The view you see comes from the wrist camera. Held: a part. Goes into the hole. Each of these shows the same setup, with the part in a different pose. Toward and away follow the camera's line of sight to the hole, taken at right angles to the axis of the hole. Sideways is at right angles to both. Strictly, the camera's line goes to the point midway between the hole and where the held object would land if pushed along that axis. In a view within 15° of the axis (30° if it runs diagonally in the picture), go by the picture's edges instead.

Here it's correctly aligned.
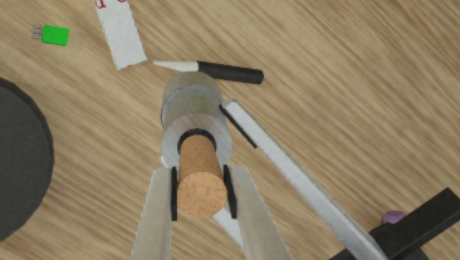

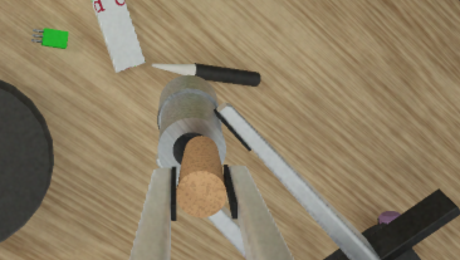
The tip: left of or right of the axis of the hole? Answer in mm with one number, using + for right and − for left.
3.0
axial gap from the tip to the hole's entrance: 7.7 mm

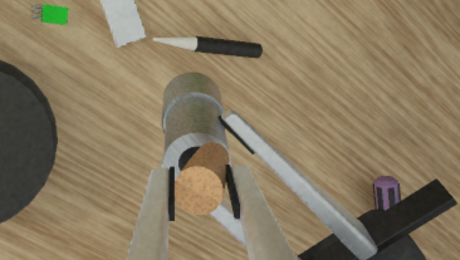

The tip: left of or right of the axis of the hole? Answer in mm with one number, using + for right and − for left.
5.1
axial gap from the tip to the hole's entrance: 8.6 mm

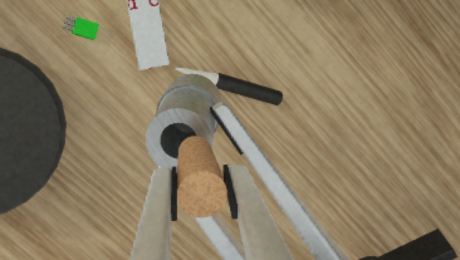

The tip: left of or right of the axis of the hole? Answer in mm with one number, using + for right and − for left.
6.1
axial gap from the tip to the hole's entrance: 10.7 mm

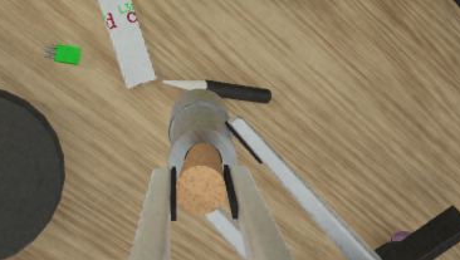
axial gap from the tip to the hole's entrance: 8.1 mm

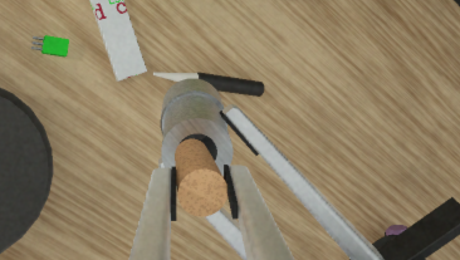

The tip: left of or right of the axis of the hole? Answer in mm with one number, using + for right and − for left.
-1.8
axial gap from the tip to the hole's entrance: 0.5 mm

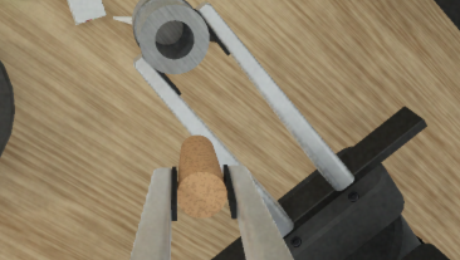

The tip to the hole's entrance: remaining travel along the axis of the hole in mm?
Hard to tell when looking along the axis: about 5 to 22 mm. A look from the side would help.

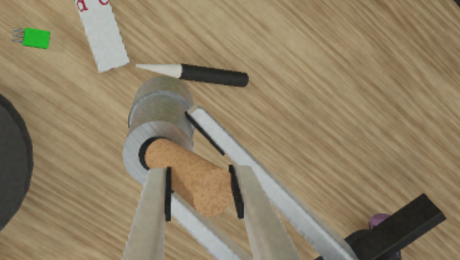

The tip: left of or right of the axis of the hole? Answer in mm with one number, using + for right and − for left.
0.6
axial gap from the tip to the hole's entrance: 3.2 mm
